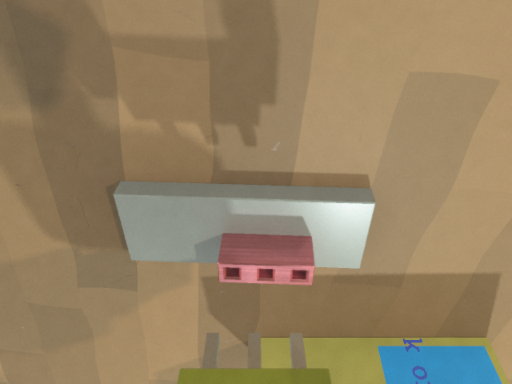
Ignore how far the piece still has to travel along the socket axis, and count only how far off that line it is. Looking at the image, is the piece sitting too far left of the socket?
Yes

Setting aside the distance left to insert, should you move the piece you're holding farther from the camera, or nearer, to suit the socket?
Farther

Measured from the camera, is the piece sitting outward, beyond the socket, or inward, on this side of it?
Inward

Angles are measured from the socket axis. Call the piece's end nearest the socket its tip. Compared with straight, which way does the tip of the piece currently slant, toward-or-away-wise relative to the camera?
Away from the camera

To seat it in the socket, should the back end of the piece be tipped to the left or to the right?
left

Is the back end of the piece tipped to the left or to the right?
right

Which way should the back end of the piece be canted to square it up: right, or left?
It should be canted left.
